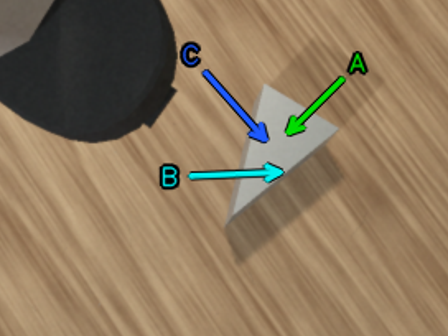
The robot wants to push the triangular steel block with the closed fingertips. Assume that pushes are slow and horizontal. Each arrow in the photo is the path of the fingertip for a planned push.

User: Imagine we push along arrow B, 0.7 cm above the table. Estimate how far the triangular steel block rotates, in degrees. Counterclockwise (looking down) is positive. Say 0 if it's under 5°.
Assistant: 44
